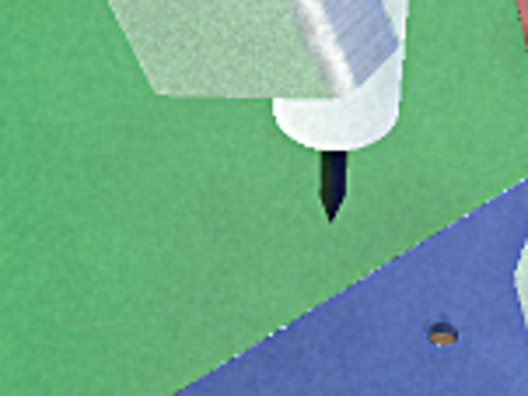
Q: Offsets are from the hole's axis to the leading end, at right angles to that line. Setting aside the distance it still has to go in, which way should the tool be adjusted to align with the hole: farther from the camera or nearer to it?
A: Nearer
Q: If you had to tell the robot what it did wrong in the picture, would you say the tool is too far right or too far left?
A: I'd say it's too far left.
